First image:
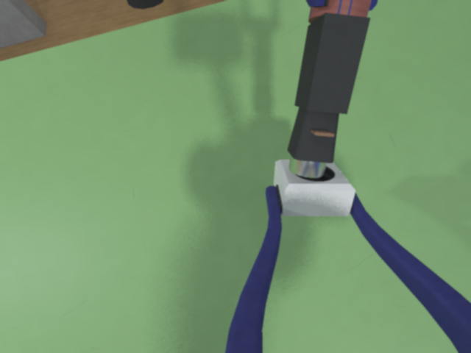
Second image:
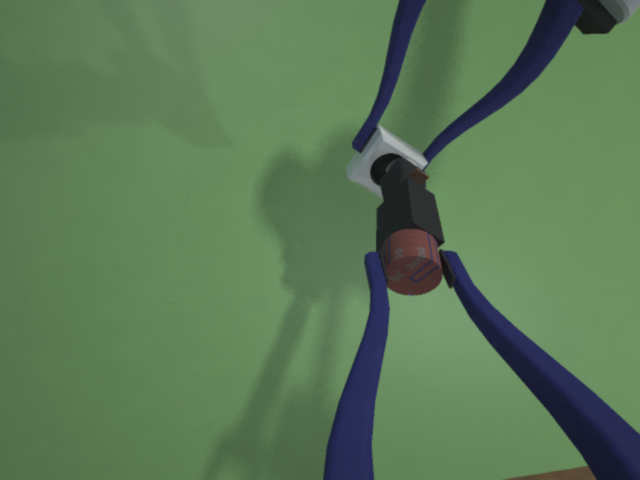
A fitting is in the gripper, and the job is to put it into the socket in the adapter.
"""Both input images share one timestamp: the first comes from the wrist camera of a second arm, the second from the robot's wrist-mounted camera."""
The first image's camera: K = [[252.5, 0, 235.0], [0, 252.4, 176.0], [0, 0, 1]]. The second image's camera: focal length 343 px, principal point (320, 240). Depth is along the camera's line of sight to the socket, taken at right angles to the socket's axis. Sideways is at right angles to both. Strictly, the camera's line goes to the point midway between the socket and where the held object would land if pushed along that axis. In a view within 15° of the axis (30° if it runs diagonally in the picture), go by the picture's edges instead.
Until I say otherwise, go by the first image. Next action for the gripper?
Tilt the fitting's back end 3° left and 9° toward the camera, pivoting on its tip. Shift the fitting 3.4 mm right and 5.2 mm away from the camera. Then guide it straight in.
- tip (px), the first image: (305, 171)
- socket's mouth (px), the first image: (313, 171)
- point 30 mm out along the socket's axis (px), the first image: (323, 108)
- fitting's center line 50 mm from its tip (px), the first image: (330, 51)
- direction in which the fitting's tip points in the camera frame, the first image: [-0.09, 0.93, 0.35]
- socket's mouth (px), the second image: (388, 170)
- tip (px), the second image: (401, 171)
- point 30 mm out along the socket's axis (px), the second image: (401, 200)
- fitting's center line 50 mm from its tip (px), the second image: (407, 233)
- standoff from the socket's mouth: 2.0 mm
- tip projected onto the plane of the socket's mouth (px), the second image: (400, 169)
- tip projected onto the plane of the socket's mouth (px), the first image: (305, 175)
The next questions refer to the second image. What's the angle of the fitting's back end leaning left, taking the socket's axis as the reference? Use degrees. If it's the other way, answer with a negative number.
10
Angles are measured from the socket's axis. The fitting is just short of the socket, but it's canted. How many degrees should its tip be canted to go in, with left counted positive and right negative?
+10°
